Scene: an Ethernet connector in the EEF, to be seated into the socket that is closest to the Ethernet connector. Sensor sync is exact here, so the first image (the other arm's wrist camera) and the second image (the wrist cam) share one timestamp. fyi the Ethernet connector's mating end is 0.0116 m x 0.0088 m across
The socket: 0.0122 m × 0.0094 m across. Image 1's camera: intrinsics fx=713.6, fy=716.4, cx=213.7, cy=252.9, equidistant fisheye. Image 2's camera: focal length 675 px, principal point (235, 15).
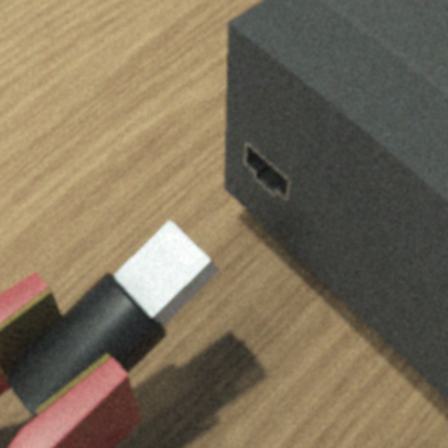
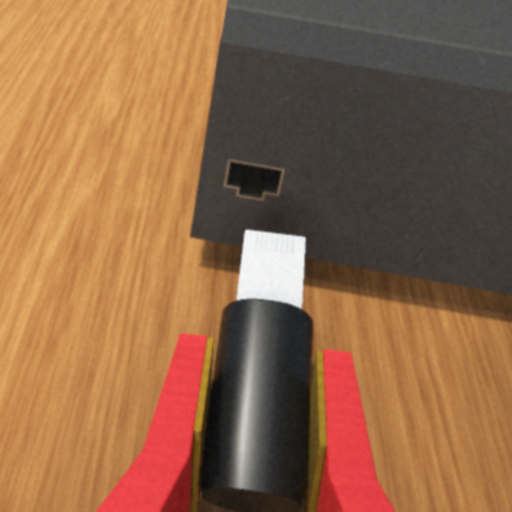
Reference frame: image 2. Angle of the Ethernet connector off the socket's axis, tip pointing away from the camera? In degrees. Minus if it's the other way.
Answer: -15
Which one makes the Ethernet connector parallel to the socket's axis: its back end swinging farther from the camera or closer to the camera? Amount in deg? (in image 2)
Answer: 15° closer
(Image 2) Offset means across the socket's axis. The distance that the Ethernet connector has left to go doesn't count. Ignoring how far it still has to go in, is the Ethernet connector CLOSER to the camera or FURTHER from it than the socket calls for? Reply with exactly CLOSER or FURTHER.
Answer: CLOSER
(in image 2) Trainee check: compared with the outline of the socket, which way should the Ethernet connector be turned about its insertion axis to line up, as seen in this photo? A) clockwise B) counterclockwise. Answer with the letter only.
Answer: A
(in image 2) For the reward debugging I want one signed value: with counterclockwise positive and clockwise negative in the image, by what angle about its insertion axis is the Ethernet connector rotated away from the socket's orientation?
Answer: 5°
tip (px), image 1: (194, 245)
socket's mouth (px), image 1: (266, 171)
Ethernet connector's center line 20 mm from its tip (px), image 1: (119, 320)
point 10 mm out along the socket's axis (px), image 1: (231, 199)
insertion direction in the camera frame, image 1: [0.74, -0.60, 0.30]
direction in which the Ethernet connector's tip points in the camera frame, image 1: [0.71, -0.70, 0.06]
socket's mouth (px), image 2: (253, 177)
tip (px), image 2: (274, 241)
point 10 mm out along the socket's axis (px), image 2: (250, 207)
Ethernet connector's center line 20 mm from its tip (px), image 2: (265, 344)
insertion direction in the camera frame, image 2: [0.09, -0.44, 0.89]
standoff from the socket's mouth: 2.44 cm
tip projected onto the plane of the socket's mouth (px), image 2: (278, 163)
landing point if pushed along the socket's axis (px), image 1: (285, 172)
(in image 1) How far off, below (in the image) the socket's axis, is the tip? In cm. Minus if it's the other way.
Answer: 0.26
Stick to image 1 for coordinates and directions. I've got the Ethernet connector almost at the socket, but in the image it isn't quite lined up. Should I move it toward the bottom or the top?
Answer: top
